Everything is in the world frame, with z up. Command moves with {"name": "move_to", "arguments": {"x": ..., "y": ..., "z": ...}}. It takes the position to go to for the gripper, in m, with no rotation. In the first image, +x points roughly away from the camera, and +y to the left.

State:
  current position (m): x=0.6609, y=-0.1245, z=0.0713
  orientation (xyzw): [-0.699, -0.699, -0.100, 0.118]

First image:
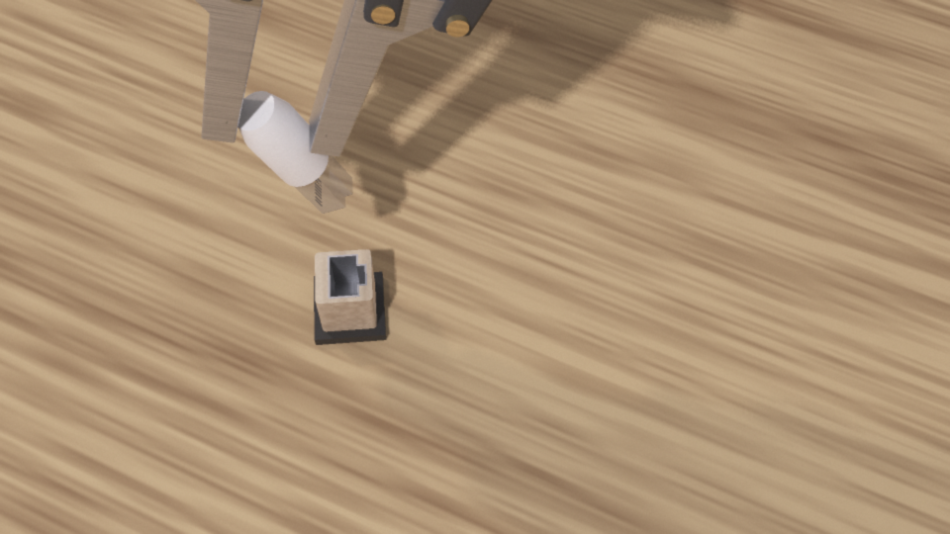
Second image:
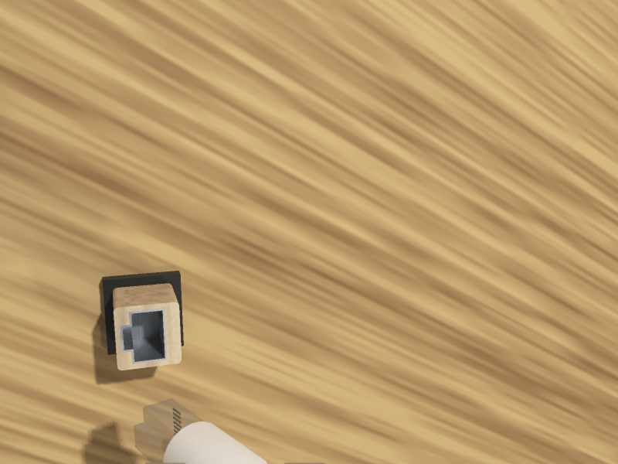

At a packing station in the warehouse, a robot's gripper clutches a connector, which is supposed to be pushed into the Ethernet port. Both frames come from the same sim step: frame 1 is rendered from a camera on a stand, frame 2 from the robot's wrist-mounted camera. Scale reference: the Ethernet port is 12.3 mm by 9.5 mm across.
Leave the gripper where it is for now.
{"name": "move_to", "arguments": {"x": 0.6609, "y": -0.1245, "z": 0.0713}}
